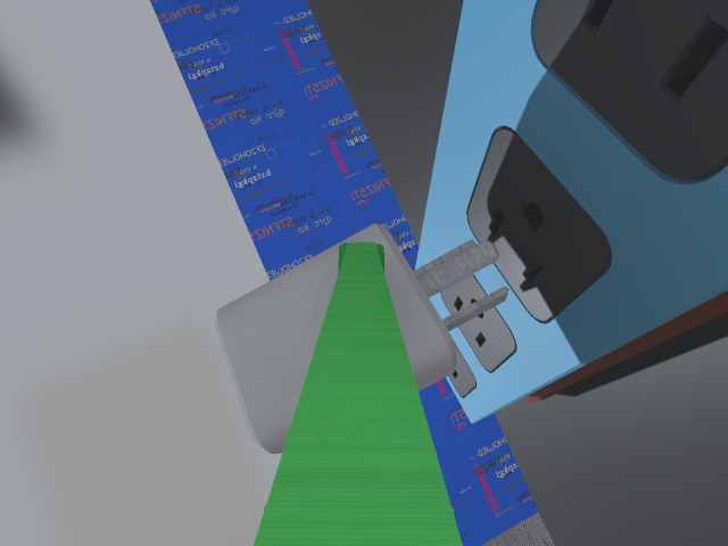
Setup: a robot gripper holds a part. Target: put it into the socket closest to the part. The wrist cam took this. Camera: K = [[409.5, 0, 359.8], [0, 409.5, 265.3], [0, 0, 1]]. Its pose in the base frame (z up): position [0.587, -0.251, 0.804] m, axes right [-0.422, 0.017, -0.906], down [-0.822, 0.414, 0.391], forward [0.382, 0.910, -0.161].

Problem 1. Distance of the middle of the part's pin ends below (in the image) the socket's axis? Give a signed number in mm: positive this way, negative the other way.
2.4

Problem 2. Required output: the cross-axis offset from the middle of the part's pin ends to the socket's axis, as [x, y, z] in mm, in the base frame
[0.1, -8.2, 0.0]

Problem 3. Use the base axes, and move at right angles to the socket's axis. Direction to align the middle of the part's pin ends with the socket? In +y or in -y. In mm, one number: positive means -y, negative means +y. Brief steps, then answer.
Move down in the image ≈ -2.4 mm, along [-0.96, 0.29, 0.00]
Move away from the camera ≈ -7.9 mm, along [0.29, 0.96, 0.00]
y: -2.4 × 0.29 + -7.9 × 0.96 = -8.3 mm
Answer: 8.3

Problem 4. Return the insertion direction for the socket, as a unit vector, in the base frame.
[0.00, 0.00, -1.00]

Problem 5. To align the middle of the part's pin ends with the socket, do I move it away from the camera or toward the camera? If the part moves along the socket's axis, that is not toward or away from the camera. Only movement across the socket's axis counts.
Toward

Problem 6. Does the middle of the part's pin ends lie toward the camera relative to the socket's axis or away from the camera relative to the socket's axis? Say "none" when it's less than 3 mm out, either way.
Away

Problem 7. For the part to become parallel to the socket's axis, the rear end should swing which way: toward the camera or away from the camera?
Toward

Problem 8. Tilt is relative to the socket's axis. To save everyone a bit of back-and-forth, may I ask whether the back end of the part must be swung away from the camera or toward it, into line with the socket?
Toward

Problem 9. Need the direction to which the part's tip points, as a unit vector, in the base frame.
[0.02, -0.20, -0.98]

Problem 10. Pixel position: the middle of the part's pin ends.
(491, 260)

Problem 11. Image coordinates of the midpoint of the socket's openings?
(521, 233)

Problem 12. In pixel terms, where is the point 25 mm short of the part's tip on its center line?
(386, 317)

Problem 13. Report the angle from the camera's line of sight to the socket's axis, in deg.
59

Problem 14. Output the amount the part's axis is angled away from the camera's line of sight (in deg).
75

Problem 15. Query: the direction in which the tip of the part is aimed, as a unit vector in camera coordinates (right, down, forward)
[0.88, -0.48, -0.02]

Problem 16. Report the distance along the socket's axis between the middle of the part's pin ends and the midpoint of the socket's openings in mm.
4.3 mm

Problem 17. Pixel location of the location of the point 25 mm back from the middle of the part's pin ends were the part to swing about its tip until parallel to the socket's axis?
(384, 308)

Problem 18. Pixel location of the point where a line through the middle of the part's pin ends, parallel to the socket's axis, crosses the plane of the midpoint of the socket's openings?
(508, 252)
